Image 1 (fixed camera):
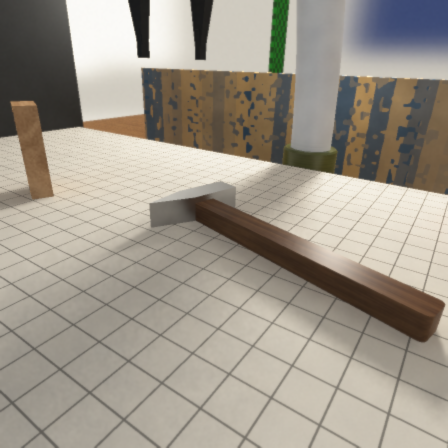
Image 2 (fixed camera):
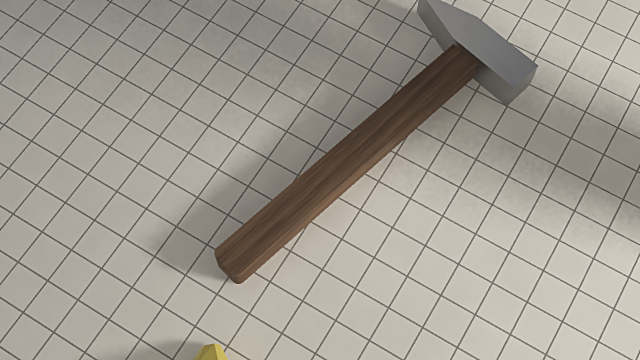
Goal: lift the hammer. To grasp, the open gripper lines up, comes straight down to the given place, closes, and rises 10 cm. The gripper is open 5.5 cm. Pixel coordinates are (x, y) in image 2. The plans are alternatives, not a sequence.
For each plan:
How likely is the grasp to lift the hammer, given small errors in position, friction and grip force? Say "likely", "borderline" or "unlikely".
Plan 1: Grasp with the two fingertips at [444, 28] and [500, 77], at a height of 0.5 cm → unlikely
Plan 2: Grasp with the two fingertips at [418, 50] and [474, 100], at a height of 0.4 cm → likely
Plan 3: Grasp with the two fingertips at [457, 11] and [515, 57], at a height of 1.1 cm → unlikely
